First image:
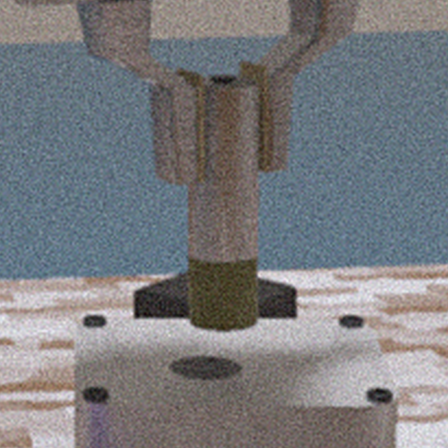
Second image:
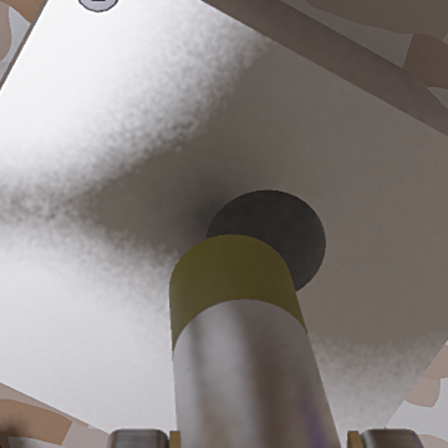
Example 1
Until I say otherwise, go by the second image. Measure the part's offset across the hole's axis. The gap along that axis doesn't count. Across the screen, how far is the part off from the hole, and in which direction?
6.7 mm to the left

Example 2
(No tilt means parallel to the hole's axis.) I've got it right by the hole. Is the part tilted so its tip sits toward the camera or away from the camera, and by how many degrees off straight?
Tip toward the camera, 2°

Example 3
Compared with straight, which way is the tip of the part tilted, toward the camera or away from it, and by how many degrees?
Toward the camera, 2°
